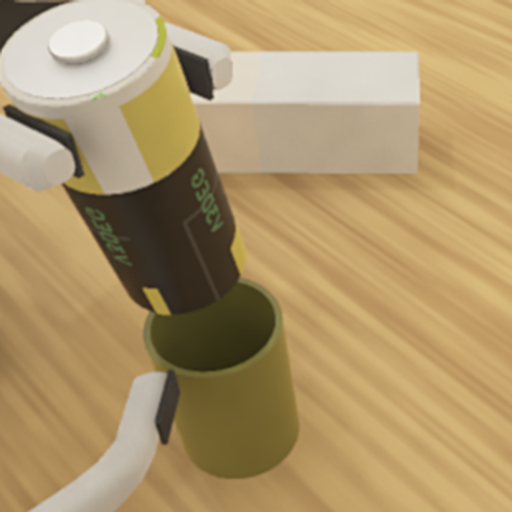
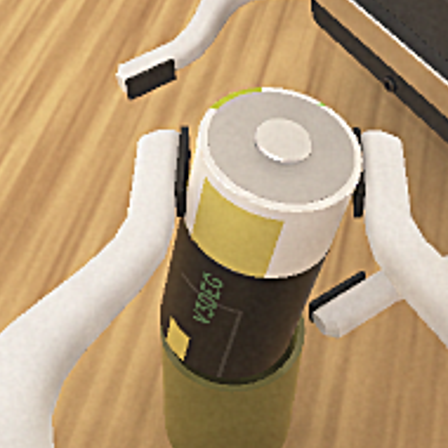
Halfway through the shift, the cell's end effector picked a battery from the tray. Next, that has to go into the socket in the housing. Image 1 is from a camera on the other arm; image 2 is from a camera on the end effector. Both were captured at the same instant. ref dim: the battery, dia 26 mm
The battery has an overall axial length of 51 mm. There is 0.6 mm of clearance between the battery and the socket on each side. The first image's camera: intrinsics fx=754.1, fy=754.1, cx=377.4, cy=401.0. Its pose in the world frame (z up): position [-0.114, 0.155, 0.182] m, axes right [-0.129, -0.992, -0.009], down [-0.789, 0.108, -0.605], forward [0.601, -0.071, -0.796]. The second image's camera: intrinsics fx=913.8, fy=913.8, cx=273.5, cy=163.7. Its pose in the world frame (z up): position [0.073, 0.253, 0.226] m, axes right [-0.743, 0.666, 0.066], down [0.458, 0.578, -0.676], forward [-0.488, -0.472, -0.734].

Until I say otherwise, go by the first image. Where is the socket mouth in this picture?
(213,323)
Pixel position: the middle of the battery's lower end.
(184,265)
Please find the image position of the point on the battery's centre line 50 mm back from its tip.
(80,46)
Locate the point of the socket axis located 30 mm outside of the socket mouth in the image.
(183,212)
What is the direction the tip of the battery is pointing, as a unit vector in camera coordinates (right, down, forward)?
[0.09, 0.50, 0.86]
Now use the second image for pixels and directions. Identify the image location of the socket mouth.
(233,326)
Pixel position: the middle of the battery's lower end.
(226,318)
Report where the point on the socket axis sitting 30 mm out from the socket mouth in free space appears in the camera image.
(238,238)
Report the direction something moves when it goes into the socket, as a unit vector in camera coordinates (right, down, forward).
[-0.07, 0.68, 0.73]
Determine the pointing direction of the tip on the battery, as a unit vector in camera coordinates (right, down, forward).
[-0.21, 0.66, 0.72]
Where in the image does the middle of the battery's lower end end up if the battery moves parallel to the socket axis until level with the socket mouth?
(224,352)
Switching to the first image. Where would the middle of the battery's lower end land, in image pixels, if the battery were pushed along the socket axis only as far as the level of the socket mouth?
(196,307)
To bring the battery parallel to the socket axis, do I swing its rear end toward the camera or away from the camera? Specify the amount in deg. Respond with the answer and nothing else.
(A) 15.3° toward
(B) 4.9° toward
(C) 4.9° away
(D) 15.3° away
C
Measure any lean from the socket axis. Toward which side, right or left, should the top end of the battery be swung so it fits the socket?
right
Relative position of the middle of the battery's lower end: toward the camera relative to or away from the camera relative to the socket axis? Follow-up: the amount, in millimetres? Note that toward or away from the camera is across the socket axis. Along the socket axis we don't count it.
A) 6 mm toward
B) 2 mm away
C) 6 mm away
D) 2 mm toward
C
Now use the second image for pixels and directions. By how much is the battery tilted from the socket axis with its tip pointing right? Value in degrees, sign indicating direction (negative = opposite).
-8.3
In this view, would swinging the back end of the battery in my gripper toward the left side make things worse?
No
